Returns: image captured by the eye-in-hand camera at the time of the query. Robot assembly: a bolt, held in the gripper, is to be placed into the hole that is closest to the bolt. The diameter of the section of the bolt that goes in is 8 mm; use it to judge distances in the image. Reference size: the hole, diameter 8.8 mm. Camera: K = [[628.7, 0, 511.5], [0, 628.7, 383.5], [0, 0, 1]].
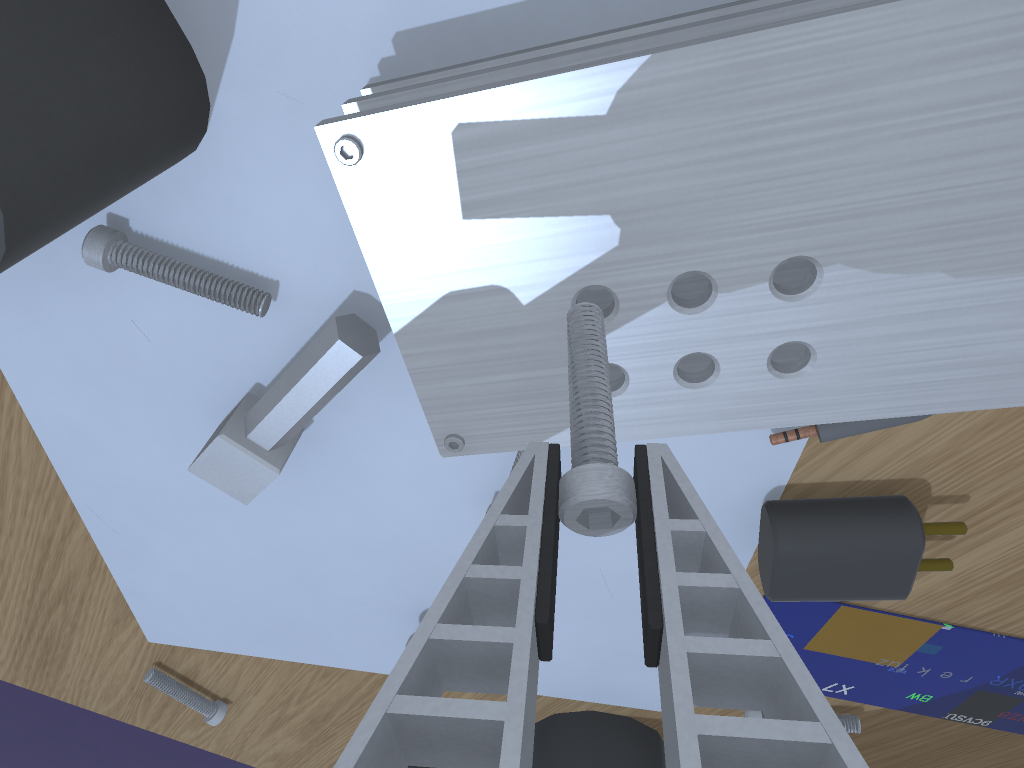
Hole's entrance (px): [595, 306]
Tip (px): [584, 315]
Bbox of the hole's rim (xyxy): [575, 289, 614, 323]
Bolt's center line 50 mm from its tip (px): [598, 518]
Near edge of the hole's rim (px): [595, 289]
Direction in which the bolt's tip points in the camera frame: [0.04, -0.71, 0.70]
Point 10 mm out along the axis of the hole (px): [595, 330]
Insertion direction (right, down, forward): [0.10, -0.60, 0.79]
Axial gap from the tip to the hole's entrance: 7.8 mm
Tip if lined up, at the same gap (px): [595, 324]
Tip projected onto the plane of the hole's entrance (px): [585, 297]
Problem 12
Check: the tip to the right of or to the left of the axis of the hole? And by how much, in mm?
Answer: Left, 2.2 mm
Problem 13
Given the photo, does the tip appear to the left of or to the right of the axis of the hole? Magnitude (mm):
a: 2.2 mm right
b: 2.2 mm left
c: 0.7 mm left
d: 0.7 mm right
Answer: b
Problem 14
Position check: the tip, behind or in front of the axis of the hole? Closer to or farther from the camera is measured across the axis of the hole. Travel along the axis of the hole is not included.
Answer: In front
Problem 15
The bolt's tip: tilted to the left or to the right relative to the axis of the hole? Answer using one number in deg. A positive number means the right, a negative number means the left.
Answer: -3
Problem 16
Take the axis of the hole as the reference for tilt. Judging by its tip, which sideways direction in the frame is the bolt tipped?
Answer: Left
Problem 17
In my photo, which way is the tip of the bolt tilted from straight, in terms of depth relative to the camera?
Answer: Toward the camera
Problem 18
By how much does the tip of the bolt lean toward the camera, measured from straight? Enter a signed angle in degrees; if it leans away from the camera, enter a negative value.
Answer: 8°
